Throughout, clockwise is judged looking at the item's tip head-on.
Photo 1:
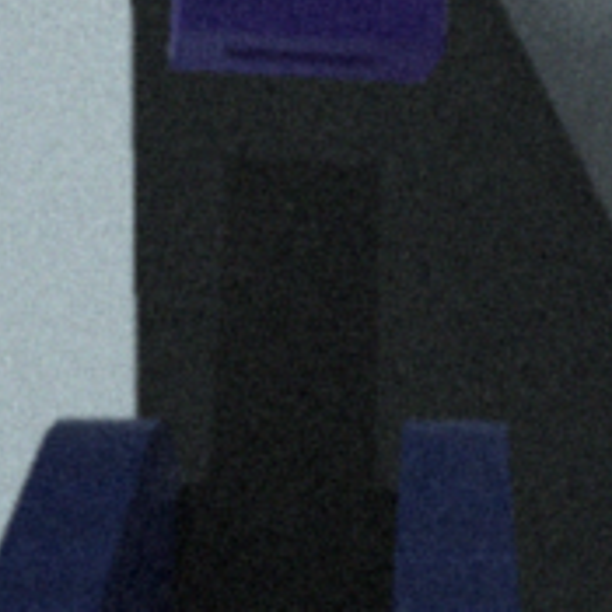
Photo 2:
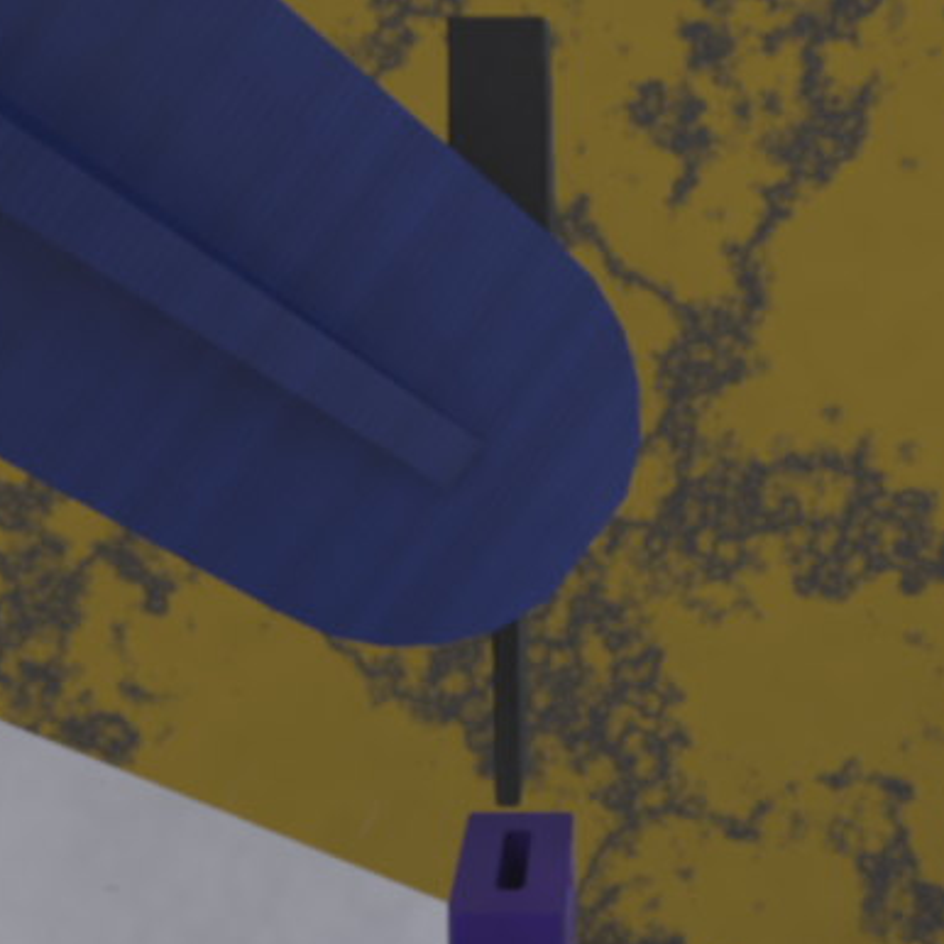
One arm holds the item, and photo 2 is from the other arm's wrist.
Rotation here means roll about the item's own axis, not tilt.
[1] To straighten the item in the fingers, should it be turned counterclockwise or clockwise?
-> Clockwise
